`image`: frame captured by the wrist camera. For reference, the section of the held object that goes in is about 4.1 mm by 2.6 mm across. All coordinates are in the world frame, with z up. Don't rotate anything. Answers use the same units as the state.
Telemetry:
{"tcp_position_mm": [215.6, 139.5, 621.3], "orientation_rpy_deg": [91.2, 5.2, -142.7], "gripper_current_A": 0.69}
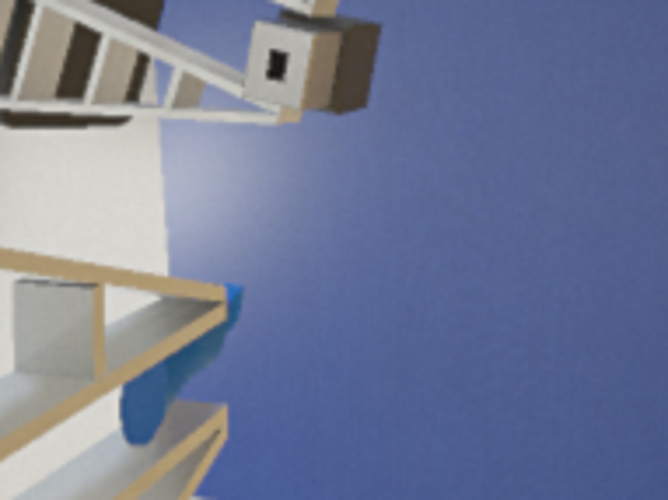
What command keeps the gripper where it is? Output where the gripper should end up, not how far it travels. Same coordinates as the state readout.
[215.6, 139.5, 621.3]
